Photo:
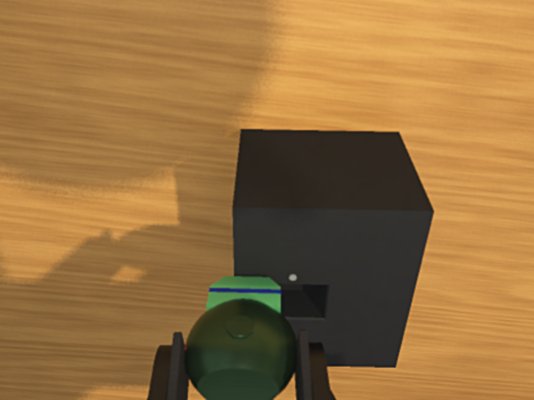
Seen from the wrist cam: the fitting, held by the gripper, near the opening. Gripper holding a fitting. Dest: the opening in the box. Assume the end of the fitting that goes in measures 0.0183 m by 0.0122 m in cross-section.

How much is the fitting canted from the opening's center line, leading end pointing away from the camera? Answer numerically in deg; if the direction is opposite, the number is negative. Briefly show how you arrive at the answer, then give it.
If it were straight, the fitting would be seen about 47° from end-on
It's seen about 41° from end-on
Its rear end leans 47 - 41 = 6° toward the camera, so its leading end points away from the camera
Final answer: 6
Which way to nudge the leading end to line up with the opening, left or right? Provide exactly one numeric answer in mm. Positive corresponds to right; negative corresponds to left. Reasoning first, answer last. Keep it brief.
Leading end at (247, 288), opening at (291, 302)
Gap along the axis ≈ 1.4 mm
Pushed straight in, it lands at (247, 284)
Its miss has a component of 44.0 px left
Scale that way ≈ 3.54 px/mm
Offset = 44.0 / 3.54 = 12.4 mm
Final answer: 12.4
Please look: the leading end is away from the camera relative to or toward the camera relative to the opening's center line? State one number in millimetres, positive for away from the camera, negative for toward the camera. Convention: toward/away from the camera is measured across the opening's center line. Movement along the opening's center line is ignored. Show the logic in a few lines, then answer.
Leading end at (247, 288), opening at (291, 302)
Gap along the axis ≈ 1.4 mm
Pushed straight in, it lands at (247, 284)
Its miss has a component of 17.3 px toward the camera
Scale that way ≈ 2.48 px/mm
Offset = 17.3 / 2.48 = 7.0 mm
Final answer: -7.0
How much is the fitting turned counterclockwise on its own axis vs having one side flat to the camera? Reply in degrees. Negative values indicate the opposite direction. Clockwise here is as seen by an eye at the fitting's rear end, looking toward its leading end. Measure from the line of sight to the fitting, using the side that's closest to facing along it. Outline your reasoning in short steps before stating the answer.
Across its leading end, its midline runs from (225, 287) to (268, 288)
Square to the camera, that would run from (225, 286) to (268, 290)
So it's rolled about 5° counterclockwise
Final answer: 5
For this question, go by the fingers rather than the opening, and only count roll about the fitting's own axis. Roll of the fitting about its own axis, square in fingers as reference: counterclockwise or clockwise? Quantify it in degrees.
0°
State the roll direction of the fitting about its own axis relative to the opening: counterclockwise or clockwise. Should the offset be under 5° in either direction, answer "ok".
ok
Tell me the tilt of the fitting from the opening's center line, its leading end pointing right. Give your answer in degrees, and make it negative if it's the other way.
1
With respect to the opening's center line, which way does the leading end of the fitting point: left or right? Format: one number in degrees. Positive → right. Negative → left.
1
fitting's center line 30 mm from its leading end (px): (238, 380)
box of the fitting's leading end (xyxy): [224, 276, 268, 300]
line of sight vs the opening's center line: 49°
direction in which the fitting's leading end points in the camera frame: [0.03, -0.43, 0.90]
